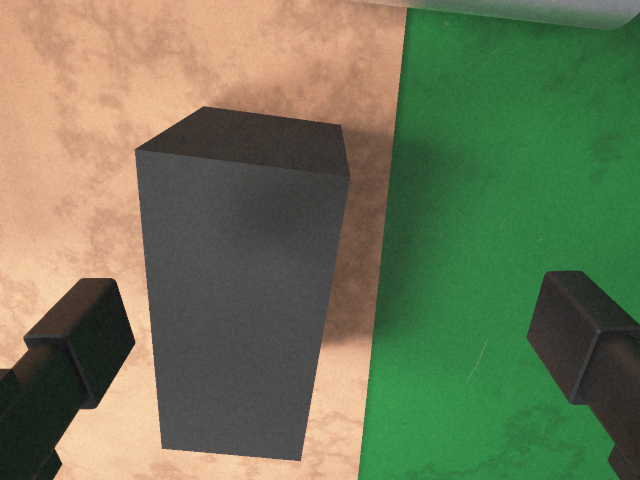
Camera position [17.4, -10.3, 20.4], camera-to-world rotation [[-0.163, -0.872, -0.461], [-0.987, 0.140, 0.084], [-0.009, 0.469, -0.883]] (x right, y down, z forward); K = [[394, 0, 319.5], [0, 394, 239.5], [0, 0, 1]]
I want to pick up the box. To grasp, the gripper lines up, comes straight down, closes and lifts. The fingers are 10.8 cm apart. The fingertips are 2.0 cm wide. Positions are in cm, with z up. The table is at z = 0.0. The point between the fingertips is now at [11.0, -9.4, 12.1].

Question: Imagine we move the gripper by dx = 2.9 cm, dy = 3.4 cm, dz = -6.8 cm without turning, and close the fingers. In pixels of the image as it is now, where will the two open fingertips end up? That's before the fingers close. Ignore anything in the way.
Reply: [93, 156] and [368, 150]

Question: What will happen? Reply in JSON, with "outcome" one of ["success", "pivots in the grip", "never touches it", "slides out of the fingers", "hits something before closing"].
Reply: {"outcome": "success"}

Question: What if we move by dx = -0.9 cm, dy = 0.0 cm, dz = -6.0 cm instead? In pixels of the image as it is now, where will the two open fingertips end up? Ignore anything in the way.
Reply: [199, 236] and [462, 232]

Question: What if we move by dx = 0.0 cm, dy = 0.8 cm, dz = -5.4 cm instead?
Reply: [167, 227] and [445, 222]
